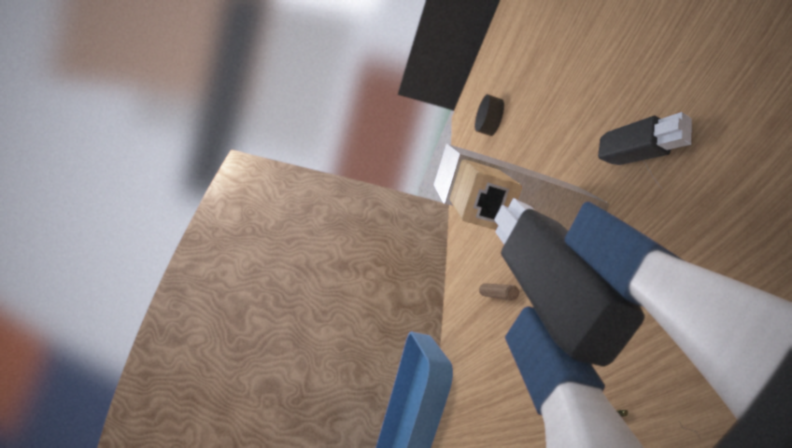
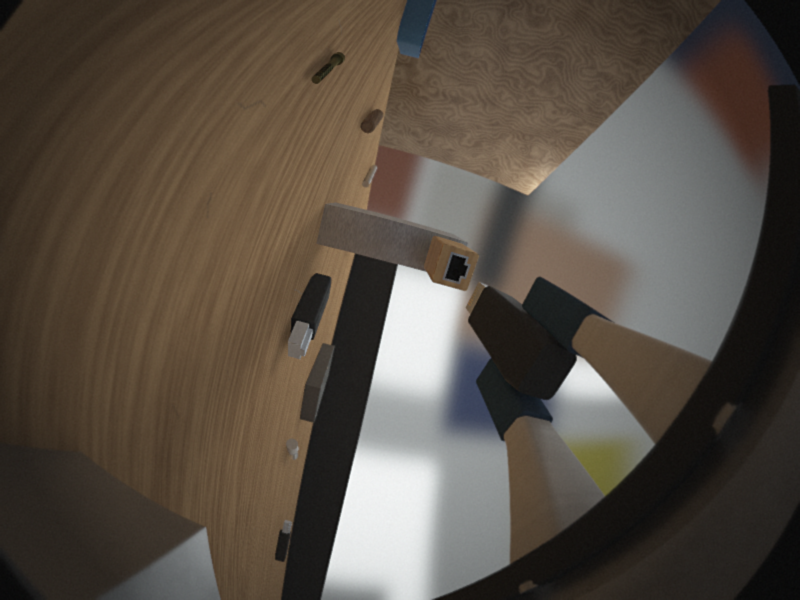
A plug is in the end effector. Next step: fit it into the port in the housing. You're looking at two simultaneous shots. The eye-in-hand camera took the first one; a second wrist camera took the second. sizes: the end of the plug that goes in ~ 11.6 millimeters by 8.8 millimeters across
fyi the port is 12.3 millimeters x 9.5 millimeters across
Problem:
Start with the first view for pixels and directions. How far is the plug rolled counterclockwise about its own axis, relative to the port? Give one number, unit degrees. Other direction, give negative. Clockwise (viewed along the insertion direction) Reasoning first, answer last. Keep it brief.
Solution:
Across its tip, its midline runs from (504, 235) to (522, 202)
Matched to the port, that would run from (506, 236) to (519, 201)
So it's rolled about 8° clockwise
Final answer: -8
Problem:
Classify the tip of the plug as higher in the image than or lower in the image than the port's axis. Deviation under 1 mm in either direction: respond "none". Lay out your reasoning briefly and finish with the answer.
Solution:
Tip at (513, 218), port at (492, 203)
Gap along the axis ≈ 31.0 mm
Pushed straight in, it lands at (487, 192)
Its miss has a component of 10.2 px up in the image
Scale that way ≈ 2.55 px/mm
Offset = 10.2 / 2.55 = 4.0 mm
Final answer: Higher
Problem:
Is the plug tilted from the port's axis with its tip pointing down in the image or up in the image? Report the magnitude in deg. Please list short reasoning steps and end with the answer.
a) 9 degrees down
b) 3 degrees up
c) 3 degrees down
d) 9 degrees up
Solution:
Tip at (513, 218)
50 mm back along its center line: (593, 315)
If it were straight, that would be at (592, 304)
The difference has a component of 11.3 px down in the image
At about 4.72 px/mm, that's 11.3 / 4.72 = 2.4 mm
Its rear end leans asin(2.4 / 50) = 3° that way, so its tip points up in the image
Final answer: b
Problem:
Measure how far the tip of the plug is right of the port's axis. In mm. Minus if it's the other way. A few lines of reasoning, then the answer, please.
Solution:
Tip at (513, 218), port at (492, 203)
Gap along the axis ≈ 31.0 mm
Pushed straight in, it lands at (487, 192)
Its miss has a component of 6.1 px left
Scale that way ≈ 2.51 px/mm
Offset = 6.1 / 2.51 = 2.4 mm
Final answer: -2.4
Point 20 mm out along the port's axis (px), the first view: (508, 219)
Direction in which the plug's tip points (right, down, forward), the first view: [-0.02, -0.37, 0.93]
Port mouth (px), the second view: (455, 268)
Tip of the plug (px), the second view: (478, 297)
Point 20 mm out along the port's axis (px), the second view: (466, 279)
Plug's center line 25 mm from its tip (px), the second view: (501, 321)
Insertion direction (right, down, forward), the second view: [0.00, -0.33, 0.95]
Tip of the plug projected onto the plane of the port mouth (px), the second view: (459, 276)
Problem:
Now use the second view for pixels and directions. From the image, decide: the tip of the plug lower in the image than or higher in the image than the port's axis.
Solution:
Lower
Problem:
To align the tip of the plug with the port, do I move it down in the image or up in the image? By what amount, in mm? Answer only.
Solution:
Up, 4.0 mm
